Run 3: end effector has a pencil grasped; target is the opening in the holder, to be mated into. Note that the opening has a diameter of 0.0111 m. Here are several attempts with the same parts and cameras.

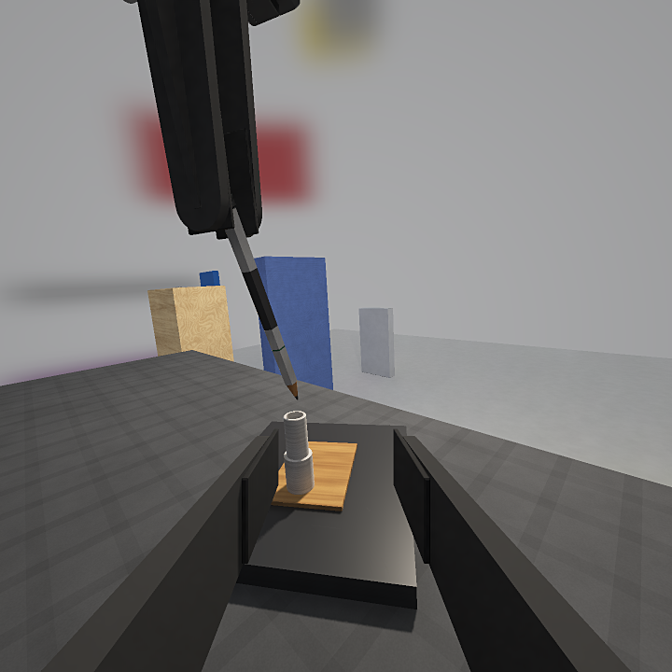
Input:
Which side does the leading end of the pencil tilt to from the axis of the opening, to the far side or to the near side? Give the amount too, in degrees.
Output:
23° to the far side

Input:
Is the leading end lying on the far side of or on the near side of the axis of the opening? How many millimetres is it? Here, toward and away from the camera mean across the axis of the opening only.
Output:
4 mm to the far side

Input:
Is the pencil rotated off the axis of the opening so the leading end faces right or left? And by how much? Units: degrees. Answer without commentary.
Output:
12° right

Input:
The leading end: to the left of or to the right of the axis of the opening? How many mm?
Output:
3 mm right
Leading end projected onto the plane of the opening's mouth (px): (298, 412)

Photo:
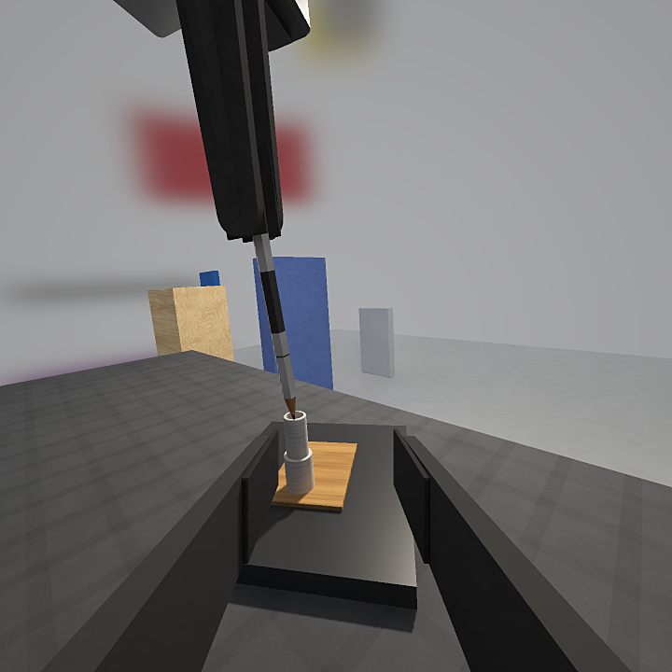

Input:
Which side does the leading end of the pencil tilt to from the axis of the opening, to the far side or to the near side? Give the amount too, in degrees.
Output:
8° to the far side

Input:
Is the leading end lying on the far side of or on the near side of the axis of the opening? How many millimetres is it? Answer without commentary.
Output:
7 mm to the near side

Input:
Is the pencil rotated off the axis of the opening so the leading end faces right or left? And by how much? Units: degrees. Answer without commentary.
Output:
5° right

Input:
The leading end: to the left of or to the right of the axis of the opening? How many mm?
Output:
1 mm left
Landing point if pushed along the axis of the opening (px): (294, 419)

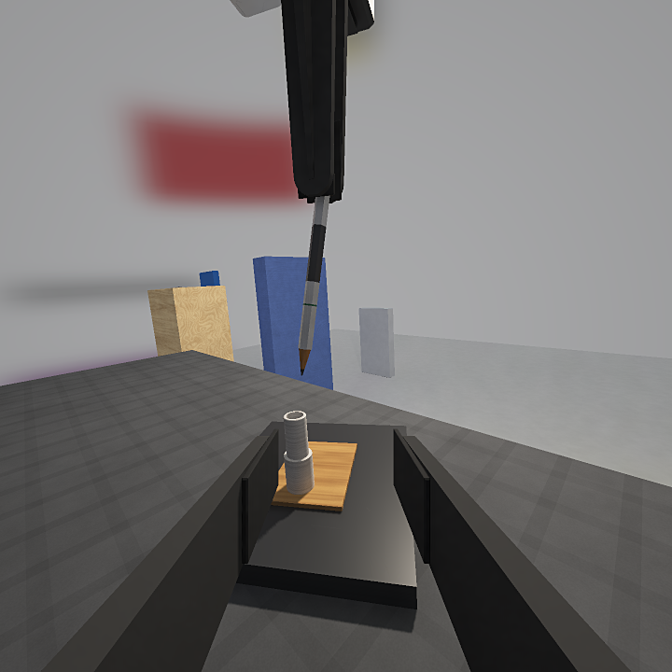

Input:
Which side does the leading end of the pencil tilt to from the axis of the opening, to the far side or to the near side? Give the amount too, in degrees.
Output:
5° to the near side

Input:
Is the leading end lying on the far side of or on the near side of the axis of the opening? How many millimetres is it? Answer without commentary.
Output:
3 mm to the near side

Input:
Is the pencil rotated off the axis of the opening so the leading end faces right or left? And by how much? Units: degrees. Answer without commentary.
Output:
11° left

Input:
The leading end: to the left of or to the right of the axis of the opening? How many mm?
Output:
6 mm right
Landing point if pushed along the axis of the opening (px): (305, 416)

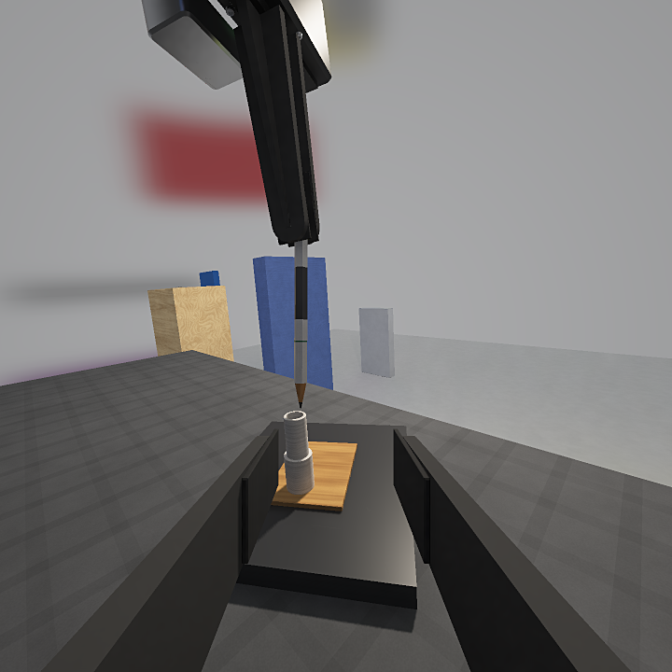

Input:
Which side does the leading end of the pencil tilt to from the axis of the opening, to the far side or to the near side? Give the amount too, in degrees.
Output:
9° to the near side

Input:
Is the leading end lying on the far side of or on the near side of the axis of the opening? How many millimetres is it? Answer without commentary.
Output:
3 mm to the far side

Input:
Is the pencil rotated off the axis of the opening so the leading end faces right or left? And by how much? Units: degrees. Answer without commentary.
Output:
5° left

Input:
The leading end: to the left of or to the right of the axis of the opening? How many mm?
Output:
4 mm right
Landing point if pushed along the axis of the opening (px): (300, 412)

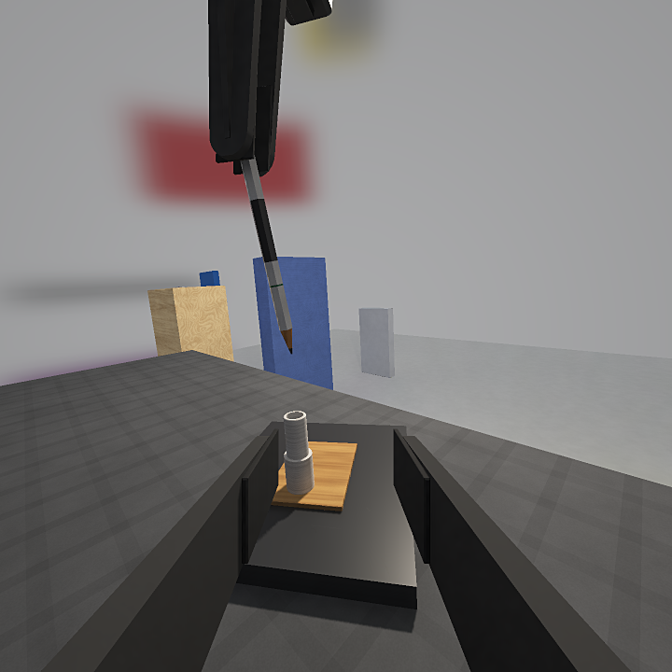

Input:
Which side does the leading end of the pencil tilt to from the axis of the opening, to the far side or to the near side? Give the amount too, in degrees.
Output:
4° to the far side

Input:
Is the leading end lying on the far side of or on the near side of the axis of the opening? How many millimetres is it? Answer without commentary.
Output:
4 mm to the far side

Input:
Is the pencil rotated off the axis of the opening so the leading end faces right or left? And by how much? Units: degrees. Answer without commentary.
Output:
8° right

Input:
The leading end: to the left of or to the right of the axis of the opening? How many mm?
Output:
1 mm right
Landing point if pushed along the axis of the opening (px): (296, 412)

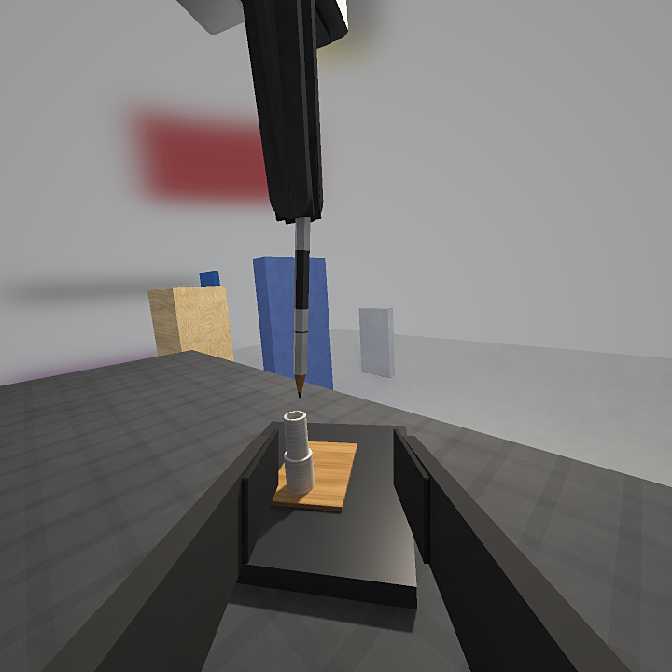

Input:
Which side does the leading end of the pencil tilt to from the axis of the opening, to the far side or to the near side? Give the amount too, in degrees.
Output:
4° to the far side

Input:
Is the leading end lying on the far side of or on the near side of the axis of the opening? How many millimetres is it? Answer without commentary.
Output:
2 mm to the far side

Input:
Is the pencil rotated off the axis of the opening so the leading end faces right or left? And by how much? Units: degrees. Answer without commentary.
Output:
5° left

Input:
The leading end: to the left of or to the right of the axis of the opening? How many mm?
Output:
4 mm right
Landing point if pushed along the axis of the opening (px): (300, 413)

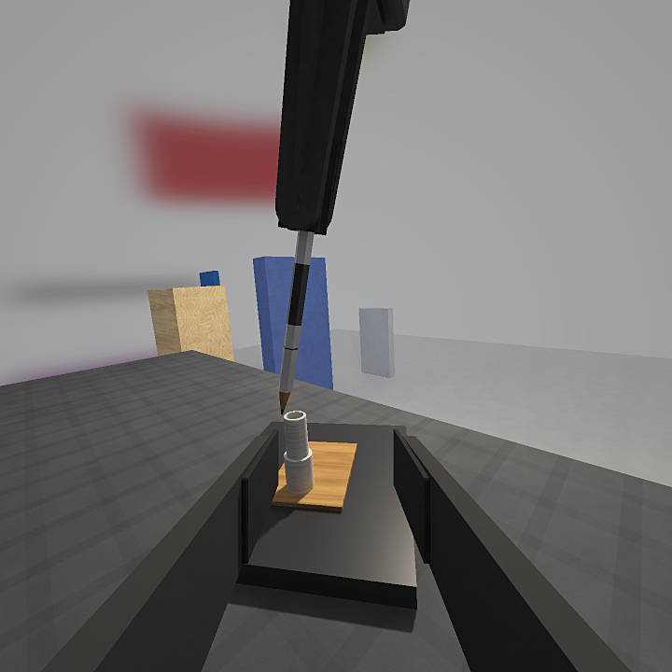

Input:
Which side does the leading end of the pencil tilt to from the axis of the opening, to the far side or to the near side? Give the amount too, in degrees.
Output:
7° to the far side

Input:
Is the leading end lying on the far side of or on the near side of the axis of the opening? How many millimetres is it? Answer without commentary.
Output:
7 mm to the near side

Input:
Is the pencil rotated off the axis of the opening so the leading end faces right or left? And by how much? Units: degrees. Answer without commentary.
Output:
12° left

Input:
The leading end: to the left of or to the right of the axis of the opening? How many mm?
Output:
8 mm left
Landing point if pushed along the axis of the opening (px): (282, 421)

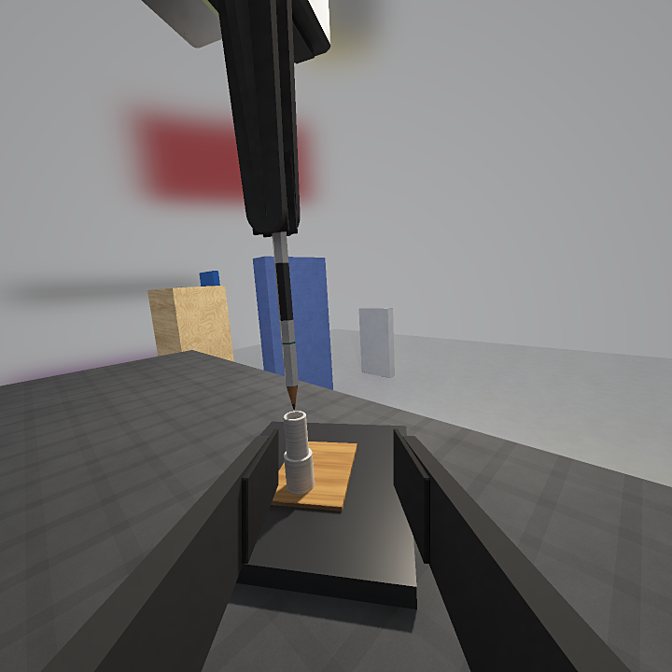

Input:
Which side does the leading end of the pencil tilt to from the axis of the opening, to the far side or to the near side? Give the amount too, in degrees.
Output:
0°

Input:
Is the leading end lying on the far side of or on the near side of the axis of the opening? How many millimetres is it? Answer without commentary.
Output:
0 mm

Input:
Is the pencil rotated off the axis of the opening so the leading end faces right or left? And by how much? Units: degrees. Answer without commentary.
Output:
0°

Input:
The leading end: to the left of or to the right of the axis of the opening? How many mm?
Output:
0 mm
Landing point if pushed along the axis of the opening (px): (294, 415)
